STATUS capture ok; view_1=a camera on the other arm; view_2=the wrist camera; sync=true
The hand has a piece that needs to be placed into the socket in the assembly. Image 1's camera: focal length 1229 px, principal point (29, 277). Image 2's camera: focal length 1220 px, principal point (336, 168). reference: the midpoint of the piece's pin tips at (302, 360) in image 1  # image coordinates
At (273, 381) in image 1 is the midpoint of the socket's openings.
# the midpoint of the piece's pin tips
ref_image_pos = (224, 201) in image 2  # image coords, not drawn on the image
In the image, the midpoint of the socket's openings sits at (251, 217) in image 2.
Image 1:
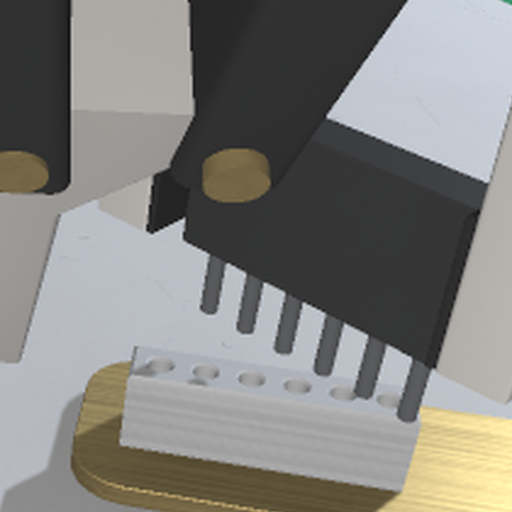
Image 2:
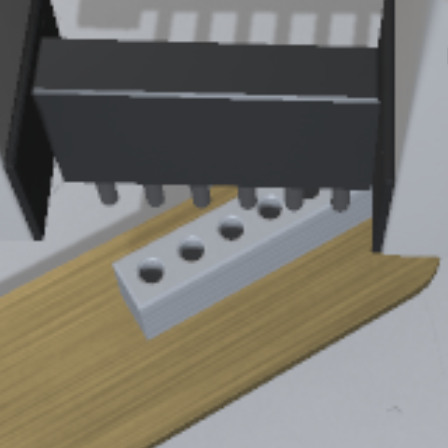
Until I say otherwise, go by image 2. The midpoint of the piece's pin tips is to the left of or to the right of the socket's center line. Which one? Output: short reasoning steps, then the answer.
Lower end at (224, 201), socket at (251, 217)
Gap along the axis ≈ 4.4 mm
Pushed straight in, it lands at (226, 218)
Its miss has a component of 24.8 px to the left
Scale that way ≈ 8.84 px/mm
Offset = 24.8 / 8.84 = 2.8 mm
Answer: Left
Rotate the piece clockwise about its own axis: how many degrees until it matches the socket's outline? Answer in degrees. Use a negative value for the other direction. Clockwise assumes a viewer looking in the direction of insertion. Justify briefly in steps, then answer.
Across its lower end, its midline runs from (103, 197) to (346, 204)
Matched to the socket, that would run from (116, 259) to (328, 146)
So it's rolled about 33° clockwise
Answer: -33
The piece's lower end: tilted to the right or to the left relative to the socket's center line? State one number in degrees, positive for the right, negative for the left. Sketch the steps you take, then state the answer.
Lower end at (224, 201)
20 mm back along its center line: (212, 105)
If it were straight, that would be at (216, 107)
The difference has a component of 4.2 px to the left
At about 10.48 px/mm, that's 4.2 / 10.48 = 0.4 mm
Its top leans asin(0.4 / 20) = 1° that way, so its lower end points to the right
Answer: +1
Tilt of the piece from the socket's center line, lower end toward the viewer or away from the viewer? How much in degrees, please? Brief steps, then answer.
Lower end at (224, 201)
20 mm back along its center line: (212, 105)
If it were straight, that would be at (216, 107)
The difference has a component of 2.8 px away from the viewer
At about 8.94 px/mm, that's 2.8 / 8.94 = 0.3 mm
Its top leans asin(0.3 / 20) = 1° that way, so its lower end points toward the viewer
Answer: 1 degree toward
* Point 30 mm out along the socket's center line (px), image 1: (323, 137)
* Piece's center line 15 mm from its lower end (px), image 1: (329, 242)
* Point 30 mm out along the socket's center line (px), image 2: (244, 75)
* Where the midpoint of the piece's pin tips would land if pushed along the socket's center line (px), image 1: (295, 392)
